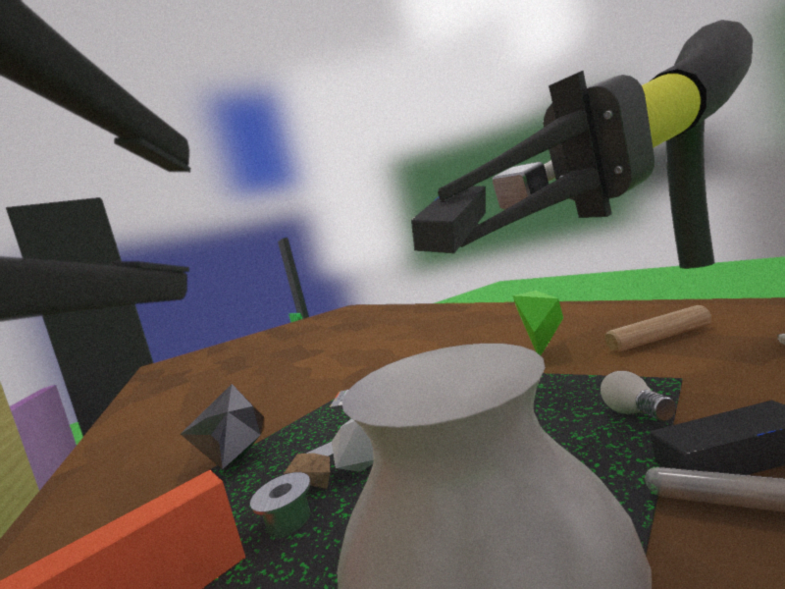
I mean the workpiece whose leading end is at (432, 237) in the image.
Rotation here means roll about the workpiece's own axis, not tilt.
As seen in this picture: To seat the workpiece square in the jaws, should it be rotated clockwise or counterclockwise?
Counterclockwise
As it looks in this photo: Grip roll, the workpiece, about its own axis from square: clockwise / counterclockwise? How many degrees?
Clockwise, 17°
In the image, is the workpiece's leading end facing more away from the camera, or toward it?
Toward
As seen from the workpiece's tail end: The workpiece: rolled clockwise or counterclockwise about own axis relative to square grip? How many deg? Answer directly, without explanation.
Counterclockwise, 17°
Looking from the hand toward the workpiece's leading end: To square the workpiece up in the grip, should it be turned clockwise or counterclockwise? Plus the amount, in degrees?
Clockwise, 17°
